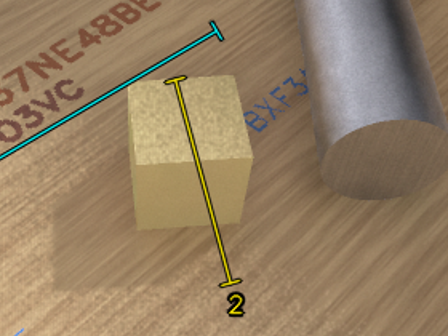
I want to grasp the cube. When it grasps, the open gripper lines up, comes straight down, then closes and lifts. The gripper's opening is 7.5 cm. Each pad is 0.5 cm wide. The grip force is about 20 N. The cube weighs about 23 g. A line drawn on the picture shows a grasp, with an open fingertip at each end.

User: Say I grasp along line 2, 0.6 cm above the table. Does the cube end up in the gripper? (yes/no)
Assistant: yes
